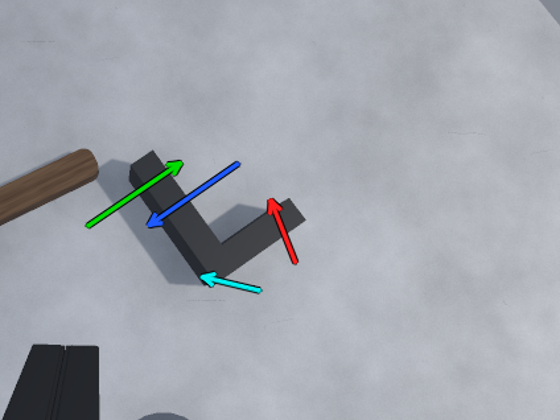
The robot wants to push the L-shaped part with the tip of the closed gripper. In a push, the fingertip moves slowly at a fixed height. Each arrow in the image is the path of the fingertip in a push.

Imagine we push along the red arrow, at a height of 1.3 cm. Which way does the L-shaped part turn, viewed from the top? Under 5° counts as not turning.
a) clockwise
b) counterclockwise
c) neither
b
